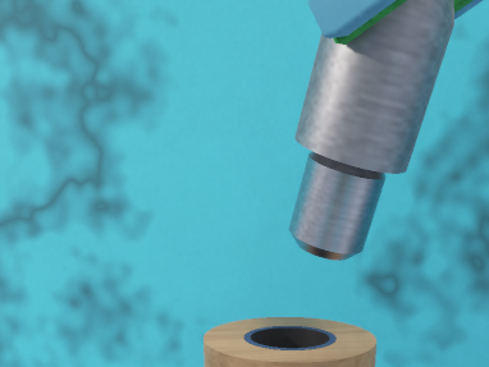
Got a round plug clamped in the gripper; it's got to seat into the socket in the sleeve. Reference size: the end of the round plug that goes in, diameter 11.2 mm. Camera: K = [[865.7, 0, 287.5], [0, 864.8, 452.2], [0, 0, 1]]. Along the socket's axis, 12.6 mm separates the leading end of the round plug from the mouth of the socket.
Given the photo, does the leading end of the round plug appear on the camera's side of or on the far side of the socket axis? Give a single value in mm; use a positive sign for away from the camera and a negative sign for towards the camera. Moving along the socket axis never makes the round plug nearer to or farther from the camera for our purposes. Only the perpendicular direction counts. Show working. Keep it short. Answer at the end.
Leading end at [322, 249], socket at [290, 337]
Gap along the axis ≈ 12.6 mm
Pushed straight in, it lands at [320, 334]
Its miss has a component of 4.3 px away from the camera
Scale that way ≈ 1.74 px/mm
Offset = 4.3 / 1.74 = 2.5 mm
Answer: 2.5

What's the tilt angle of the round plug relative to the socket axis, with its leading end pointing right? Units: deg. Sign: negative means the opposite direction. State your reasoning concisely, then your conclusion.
Leading end at [322, 249]
30 mm back along its center line: [387, 28]
If it were straight, that would be at [330, 19]
The difference has a component of 56.3 px right
At about 7.7 px/mm, that's 56.3 / 7.7 = 7.3 mm
Its rear end leans asin(7.3 / 30) = 14° that way, so its leading end points left
Answer: -14

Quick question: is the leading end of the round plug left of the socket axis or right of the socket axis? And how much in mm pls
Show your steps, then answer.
Leading end at [322, 249], socket at [290, 337]
Gap along the axis ≈ 12.6 mm
Pushed straight in, it lands at [320, 334]
Its miss has a component of 30.1 px right
Scale that way ≈ 6.68 px/mm
Offset = 30.1 / 6.68 = 4.5 mm
Answer: 4.5 mm right

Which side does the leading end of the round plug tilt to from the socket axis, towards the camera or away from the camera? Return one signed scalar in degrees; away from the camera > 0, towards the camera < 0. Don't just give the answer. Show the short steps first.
If it were straight, the round plug would be seen about 81° from end-on
It's seen about 73° from end-on
Its rear end leans 81 - 73 = 8° towards the camera, so its leading end points away from the camera
Answer: 8

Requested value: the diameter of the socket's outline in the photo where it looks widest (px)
79

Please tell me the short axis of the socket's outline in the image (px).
21

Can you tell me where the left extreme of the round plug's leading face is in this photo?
[297, 242]

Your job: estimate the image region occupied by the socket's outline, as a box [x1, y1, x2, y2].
[250, 327, 329, 348]

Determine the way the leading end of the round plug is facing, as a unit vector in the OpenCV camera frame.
[-0.26, 0.83, 0.50]

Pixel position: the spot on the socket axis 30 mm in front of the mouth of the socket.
[293, 121]
